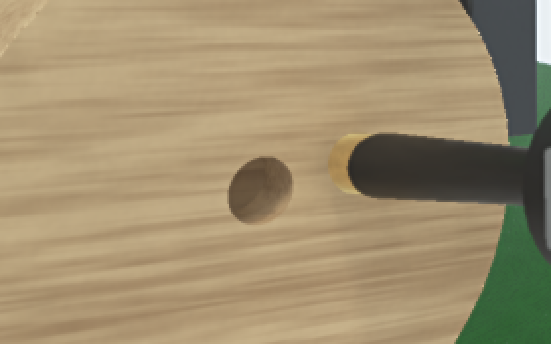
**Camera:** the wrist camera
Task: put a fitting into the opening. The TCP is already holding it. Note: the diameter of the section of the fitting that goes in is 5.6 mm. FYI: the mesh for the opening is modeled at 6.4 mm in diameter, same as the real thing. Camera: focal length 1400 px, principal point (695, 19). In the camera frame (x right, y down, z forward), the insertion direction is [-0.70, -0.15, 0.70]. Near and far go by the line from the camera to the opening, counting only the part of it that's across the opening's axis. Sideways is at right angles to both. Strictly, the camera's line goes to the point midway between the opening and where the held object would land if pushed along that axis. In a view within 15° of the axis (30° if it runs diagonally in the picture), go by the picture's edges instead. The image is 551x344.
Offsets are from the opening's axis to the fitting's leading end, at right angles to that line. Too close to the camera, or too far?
Too far.
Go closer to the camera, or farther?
Closer.
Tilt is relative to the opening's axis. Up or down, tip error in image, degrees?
Down 9.0°
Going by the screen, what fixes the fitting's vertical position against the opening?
Bring it lower
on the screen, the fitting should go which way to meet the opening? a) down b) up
a
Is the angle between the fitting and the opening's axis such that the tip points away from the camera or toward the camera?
away
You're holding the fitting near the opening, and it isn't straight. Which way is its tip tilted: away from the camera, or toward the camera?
away
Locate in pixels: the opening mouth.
(261, 191)
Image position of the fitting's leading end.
(353, 163)
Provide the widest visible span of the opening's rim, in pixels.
73 px
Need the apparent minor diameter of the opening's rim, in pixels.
61 px
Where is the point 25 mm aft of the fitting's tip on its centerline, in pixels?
(513, 175)
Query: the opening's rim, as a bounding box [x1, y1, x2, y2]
[227, 156, 293, 226]
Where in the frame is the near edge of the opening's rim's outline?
(232, 179)
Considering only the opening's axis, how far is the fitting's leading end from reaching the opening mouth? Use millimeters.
1.1 mm
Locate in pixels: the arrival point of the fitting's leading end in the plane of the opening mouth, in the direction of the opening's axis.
(347, 160)
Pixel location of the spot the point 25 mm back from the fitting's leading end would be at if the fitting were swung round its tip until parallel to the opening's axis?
(515, 231)
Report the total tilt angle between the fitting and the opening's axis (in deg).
10.7 degrees
